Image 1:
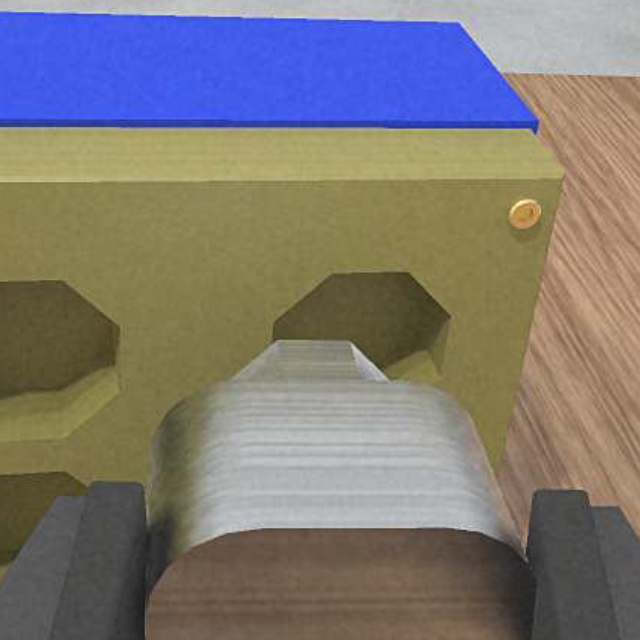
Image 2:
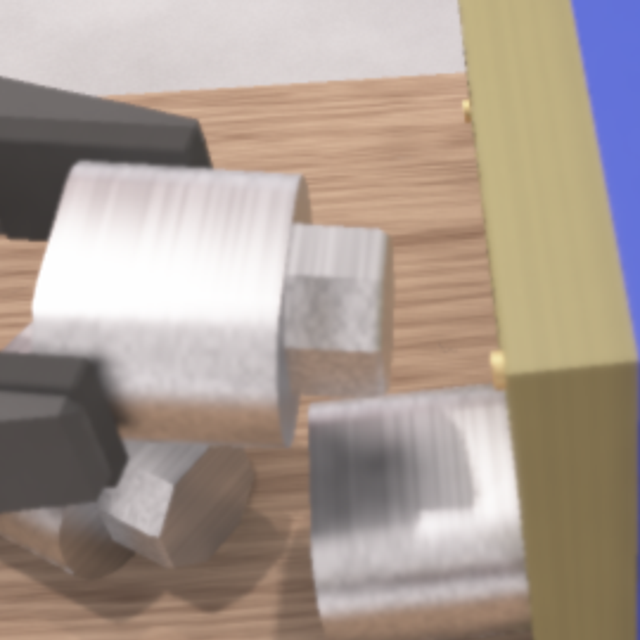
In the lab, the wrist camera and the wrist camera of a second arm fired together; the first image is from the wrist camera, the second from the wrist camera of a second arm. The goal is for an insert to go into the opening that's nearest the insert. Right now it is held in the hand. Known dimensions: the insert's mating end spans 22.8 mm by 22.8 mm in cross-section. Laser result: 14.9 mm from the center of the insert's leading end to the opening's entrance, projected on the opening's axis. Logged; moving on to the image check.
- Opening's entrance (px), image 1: (359, 350)
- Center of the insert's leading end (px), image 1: (307, 412)
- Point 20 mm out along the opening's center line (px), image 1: (394, 435)
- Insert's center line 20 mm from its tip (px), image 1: (322, 499)
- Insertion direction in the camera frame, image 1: [-0.22, -0.55, 0.81]
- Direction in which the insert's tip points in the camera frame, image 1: [-0.11, -0.47, 0.88]
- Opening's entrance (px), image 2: (502, 365)
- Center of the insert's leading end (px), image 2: (388, 314)
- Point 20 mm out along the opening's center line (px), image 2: (355, 380)
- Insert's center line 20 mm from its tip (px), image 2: (242, 307)
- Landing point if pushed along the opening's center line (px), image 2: (495, 303)
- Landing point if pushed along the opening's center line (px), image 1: (286, 349)
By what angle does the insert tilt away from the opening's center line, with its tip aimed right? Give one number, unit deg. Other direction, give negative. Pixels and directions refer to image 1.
4
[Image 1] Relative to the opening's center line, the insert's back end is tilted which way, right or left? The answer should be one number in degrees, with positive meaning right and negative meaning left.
-4
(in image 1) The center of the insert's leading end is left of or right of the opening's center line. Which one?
Left
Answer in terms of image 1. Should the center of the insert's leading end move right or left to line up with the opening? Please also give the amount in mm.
9.8 mm right
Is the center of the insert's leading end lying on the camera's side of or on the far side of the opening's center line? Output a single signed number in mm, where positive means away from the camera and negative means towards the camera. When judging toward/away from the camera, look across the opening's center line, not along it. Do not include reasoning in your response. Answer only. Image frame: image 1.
-4.8
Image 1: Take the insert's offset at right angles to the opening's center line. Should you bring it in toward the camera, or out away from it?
Out away from it
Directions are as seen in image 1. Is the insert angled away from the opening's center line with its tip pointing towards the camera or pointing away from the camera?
Away
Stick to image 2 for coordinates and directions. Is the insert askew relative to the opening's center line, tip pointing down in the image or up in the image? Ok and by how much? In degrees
9° down
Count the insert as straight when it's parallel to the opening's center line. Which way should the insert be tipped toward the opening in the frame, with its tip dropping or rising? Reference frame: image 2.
rising
